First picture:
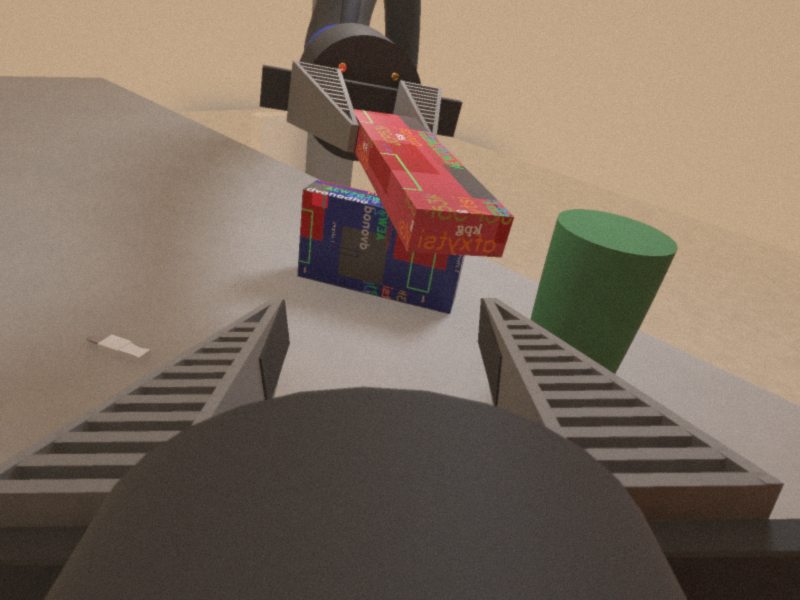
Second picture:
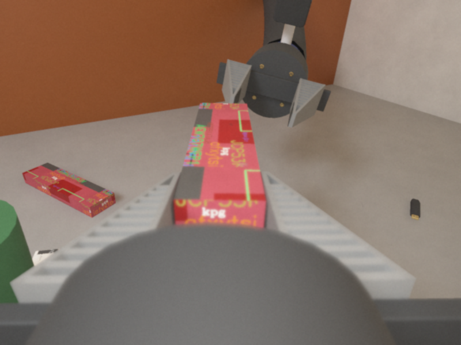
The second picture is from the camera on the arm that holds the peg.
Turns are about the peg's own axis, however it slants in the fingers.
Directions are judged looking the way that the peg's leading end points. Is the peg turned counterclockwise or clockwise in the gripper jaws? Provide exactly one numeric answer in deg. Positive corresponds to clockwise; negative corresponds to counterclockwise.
2

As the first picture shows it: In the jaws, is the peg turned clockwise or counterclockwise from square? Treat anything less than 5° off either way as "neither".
neither
